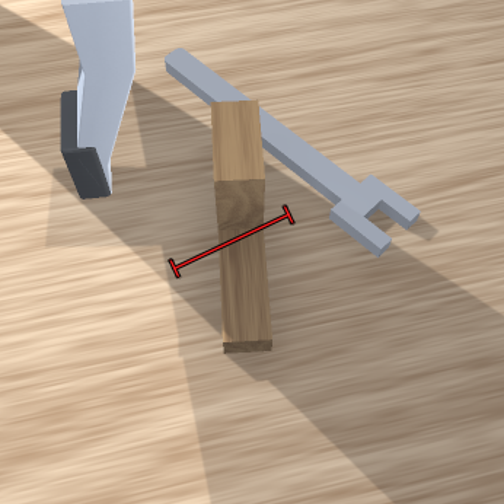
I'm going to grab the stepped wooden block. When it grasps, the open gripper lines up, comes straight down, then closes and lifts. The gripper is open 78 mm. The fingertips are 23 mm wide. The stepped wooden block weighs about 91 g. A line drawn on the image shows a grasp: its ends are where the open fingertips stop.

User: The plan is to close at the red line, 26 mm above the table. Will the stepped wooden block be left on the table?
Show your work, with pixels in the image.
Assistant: Open fingertips: [174, 268] and [288, 214]
Way in: clear.
The fingers overlap it by 43 mm from their tips.
They only catch its edge, so the first finger pushes it aside.
Answer: Yes
